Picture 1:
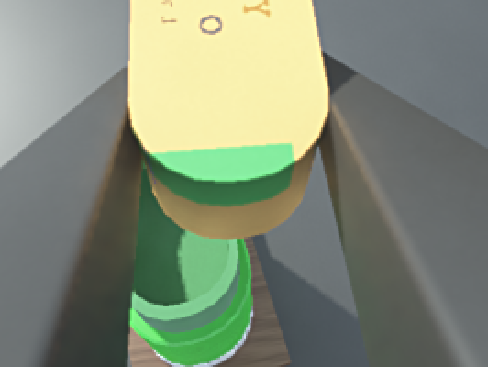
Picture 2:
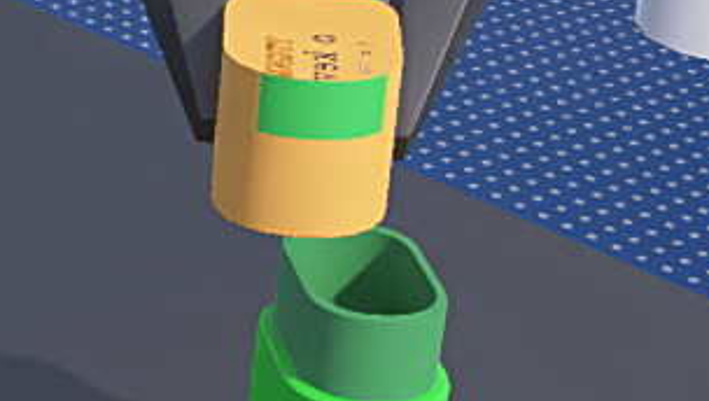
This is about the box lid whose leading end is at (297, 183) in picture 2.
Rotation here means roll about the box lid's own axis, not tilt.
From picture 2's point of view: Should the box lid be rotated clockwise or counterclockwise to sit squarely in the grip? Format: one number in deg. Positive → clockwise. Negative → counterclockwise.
0
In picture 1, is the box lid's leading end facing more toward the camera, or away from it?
Away
